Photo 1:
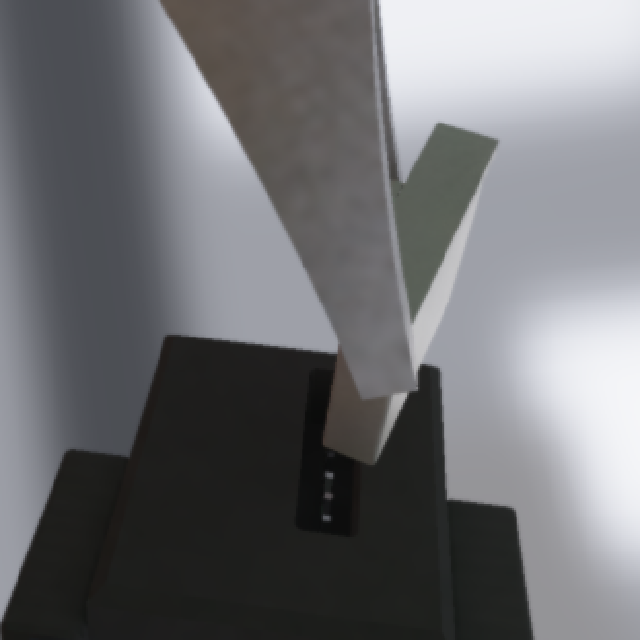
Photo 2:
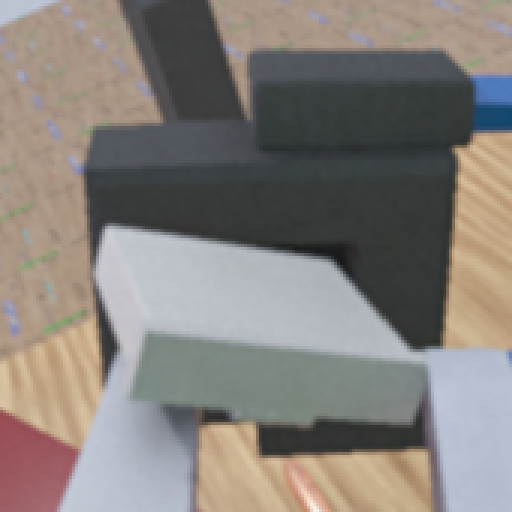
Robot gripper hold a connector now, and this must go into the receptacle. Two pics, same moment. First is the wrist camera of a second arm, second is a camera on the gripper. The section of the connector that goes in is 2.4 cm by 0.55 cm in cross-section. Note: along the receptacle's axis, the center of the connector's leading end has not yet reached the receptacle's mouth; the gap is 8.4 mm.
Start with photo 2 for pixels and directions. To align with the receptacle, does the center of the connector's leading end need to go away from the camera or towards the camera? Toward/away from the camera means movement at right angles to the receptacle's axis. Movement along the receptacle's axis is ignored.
away
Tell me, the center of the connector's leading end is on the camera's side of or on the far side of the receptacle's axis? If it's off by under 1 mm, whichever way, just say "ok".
camera's side
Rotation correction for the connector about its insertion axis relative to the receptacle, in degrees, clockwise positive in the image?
-18
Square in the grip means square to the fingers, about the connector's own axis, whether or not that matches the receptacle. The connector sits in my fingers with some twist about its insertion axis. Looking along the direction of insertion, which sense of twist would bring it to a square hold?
Counterclockwise
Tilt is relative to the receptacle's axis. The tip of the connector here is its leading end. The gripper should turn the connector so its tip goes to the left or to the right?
So the tip goes to the right.
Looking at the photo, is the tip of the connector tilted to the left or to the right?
To the left.
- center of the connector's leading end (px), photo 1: (389, 368)
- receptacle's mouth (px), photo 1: (332, 444)
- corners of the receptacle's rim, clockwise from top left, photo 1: (310, 367), (364, 373), (358, 538), (293, 529)
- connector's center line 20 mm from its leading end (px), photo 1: (421, 230)
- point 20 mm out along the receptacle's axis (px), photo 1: (355, 291)
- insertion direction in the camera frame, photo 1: [-0.03, 0.79, 0.61]
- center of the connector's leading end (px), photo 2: (217, 268)
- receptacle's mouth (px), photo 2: (246, 272)
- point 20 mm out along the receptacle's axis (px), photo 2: (261, 370)
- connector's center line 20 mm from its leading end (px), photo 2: (281, 370)
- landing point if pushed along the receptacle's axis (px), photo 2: (213, 233)
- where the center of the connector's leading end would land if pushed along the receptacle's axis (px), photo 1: (377, 428)
